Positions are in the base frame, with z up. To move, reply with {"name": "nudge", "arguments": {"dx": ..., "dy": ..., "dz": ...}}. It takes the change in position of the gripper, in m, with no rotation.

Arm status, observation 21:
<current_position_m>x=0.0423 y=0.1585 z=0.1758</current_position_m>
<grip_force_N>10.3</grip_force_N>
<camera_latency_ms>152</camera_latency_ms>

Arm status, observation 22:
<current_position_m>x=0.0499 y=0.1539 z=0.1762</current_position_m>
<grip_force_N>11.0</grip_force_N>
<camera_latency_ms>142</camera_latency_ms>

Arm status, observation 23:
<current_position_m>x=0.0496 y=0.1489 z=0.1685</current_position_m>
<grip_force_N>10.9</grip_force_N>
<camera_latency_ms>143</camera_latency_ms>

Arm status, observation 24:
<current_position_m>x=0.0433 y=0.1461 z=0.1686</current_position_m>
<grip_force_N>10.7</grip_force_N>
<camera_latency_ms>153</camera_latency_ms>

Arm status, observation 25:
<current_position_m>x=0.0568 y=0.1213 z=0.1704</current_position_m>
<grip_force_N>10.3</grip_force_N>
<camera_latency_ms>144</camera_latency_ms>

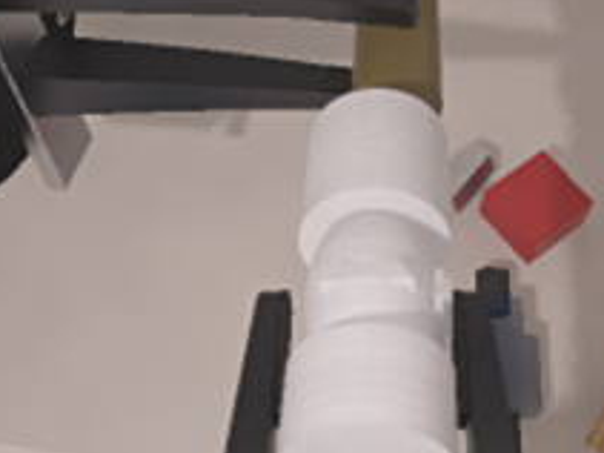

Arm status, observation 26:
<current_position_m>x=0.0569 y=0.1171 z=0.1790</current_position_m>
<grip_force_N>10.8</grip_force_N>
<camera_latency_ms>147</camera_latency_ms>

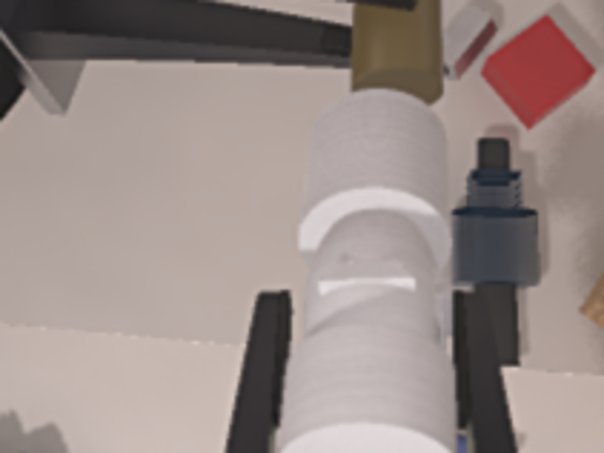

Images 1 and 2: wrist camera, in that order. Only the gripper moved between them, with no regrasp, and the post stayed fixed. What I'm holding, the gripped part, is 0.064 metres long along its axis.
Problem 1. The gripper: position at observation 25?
x=0.0568 y=0.1213 z=0.1704
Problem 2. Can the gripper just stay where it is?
{"name": "nudge", "arguments": {"dx": 0.0000, "dy": 0.0000, "dz": 0.0000}}
